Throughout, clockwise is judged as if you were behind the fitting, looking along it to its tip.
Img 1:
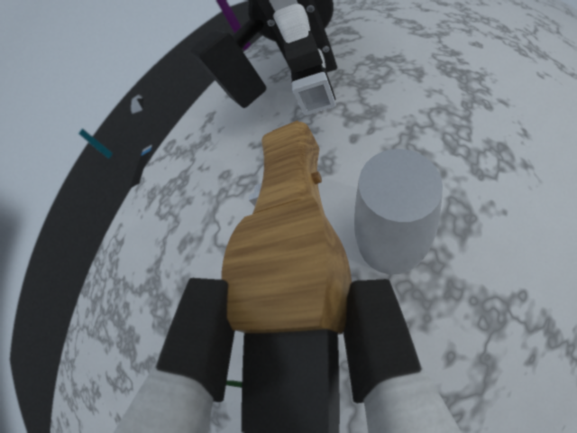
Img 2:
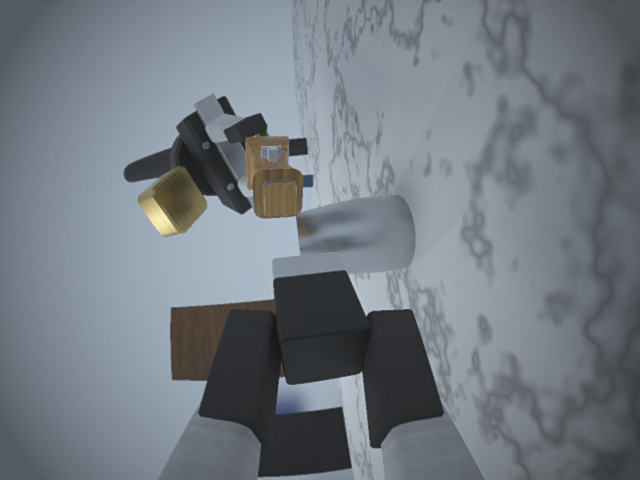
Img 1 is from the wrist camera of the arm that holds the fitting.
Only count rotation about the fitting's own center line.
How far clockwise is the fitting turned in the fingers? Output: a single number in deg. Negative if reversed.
-26
